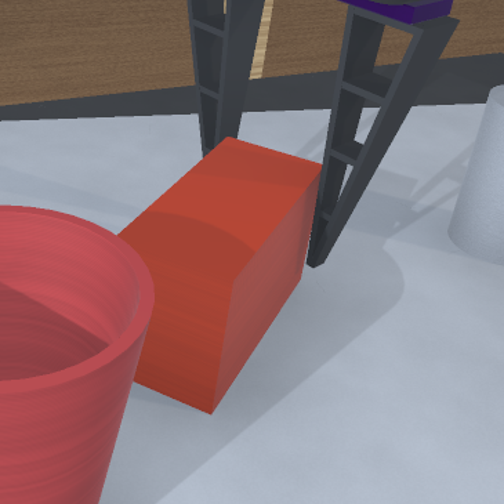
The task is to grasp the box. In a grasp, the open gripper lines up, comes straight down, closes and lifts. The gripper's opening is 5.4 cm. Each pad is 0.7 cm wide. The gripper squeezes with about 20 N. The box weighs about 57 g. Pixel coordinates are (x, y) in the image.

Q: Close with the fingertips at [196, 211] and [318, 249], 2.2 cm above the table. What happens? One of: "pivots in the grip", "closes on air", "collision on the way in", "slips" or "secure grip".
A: secure grip
